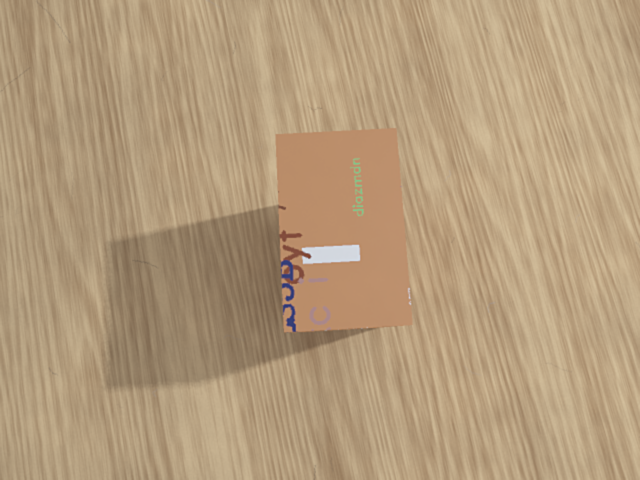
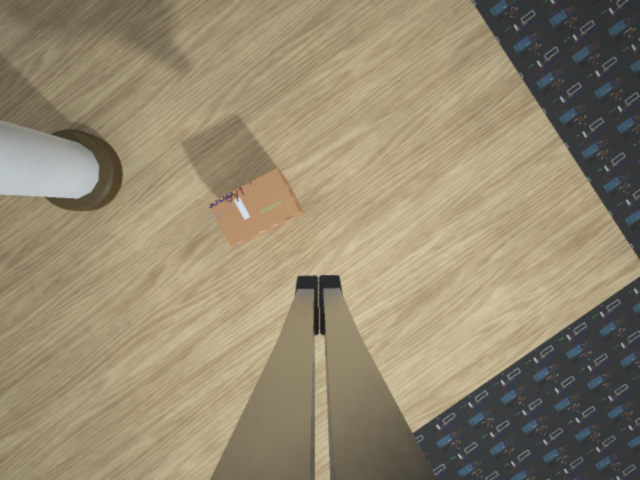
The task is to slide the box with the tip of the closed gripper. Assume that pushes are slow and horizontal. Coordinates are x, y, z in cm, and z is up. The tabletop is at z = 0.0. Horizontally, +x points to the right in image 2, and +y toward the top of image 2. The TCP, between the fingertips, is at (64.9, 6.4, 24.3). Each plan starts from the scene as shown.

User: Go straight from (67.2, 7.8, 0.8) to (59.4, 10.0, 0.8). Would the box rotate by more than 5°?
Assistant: Yes

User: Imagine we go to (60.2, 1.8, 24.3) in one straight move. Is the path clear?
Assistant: Yes.
